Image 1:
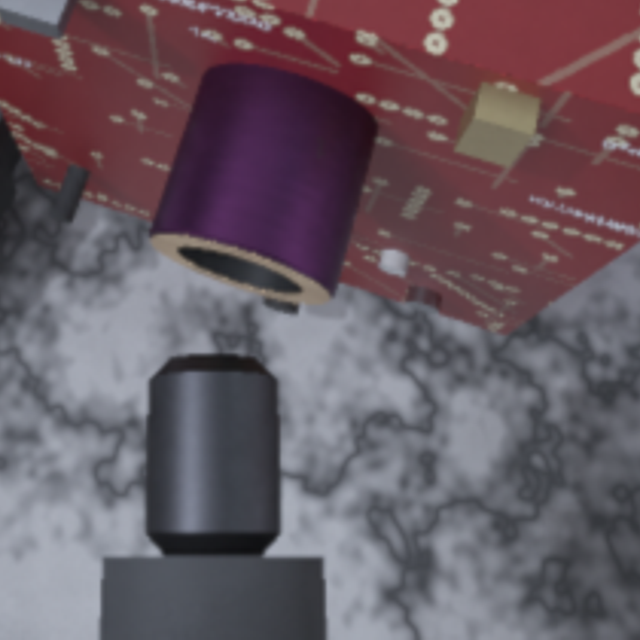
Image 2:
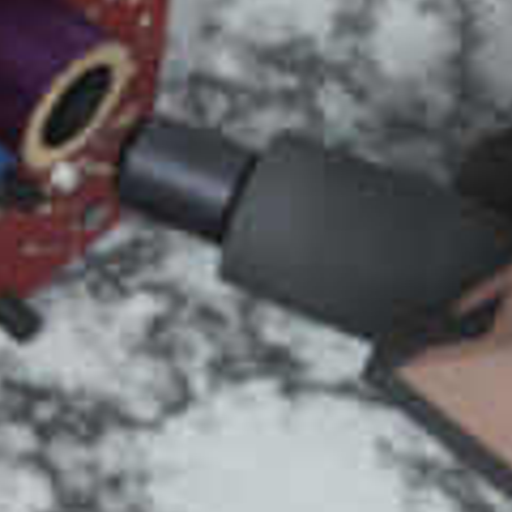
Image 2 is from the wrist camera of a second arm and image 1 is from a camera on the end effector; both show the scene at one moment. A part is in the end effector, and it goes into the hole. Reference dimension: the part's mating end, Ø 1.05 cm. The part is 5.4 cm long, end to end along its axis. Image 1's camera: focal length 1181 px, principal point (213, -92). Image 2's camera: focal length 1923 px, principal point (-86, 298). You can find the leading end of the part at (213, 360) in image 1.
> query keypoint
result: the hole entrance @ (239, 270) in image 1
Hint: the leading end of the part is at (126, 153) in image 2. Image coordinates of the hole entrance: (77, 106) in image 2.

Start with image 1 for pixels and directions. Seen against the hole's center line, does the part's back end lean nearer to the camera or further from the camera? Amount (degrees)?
1.7 deg nearer

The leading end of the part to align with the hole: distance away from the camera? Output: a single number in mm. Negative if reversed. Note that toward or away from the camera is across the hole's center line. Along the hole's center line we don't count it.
-1

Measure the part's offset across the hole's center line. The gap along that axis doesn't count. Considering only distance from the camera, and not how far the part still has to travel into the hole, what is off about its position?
It is too far from the camera

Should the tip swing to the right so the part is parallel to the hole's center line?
Yes

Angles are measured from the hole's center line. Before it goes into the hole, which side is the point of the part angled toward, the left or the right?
It's angled toward the left.
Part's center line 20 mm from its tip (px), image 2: (307, 227)
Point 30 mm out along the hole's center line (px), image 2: (298, 280)
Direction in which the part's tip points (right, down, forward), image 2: [-0.87, -0.39, 0.29]
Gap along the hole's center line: 7 mm
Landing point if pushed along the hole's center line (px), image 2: (76, 114)
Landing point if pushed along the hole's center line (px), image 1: (239, 273)

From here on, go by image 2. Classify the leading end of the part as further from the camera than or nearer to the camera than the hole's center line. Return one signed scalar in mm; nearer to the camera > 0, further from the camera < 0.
-1

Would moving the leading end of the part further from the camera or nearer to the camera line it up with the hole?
Nearer

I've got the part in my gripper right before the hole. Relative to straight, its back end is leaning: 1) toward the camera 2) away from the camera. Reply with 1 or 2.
2

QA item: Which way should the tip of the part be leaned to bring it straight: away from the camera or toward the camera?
The tip should be leaned 8.5° away from the camera.
